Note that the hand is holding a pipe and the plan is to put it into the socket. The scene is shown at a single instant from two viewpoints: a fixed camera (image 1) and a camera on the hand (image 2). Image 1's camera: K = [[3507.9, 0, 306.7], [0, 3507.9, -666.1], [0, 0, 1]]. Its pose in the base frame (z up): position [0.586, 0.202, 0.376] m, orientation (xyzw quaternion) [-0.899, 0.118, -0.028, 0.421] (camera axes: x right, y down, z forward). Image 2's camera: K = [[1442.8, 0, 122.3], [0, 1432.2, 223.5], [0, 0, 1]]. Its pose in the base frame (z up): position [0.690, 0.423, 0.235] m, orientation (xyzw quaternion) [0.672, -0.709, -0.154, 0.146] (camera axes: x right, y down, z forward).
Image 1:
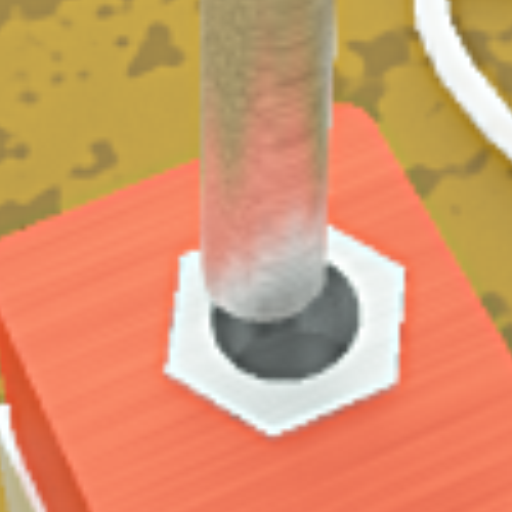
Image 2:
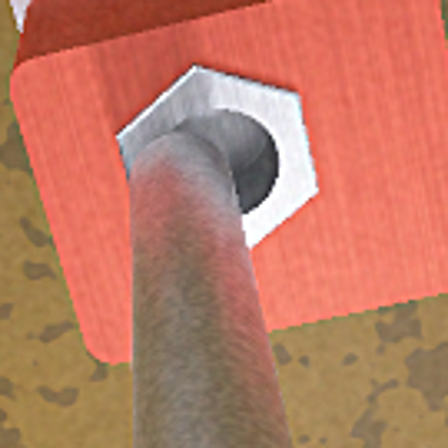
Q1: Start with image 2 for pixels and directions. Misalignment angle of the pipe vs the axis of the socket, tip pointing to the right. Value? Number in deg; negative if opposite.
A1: -1
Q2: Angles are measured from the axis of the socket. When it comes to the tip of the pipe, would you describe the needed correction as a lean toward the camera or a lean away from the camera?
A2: Toward
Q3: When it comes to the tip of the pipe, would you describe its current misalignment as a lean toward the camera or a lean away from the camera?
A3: Away
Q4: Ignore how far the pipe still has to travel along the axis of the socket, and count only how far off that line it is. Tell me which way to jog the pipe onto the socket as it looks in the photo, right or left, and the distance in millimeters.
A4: Right, 5.1 millimeters
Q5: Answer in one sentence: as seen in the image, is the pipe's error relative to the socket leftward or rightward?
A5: Its error is leftward.
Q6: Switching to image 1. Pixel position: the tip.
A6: (263, 267)
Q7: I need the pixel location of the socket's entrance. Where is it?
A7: (285, 316)
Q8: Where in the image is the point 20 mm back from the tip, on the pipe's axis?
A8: (265, 149)
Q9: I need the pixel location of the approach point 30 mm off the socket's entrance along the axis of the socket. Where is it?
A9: (269, 139)
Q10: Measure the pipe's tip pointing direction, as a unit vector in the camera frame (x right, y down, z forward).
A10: [-0.02, 0.77, 0.64]
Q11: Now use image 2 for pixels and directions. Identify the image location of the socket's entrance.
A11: (218, 166)
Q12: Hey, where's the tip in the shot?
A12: (180, 181)
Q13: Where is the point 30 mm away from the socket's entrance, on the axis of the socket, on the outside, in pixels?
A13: (235, 268)
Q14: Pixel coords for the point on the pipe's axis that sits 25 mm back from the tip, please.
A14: (189, 253)
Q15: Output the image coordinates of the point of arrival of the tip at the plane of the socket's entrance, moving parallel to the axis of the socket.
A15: (180, 175)
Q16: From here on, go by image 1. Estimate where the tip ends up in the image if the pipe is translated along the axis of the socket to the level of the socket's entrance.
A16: (264, 278)
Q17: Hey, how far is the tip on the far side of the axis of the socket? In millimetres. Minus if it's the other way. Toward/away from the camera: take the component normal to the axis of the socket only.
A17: +4.8
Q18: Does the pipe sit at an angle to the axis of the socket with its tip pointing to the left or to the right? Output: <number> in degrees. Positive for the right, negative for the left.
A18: -4
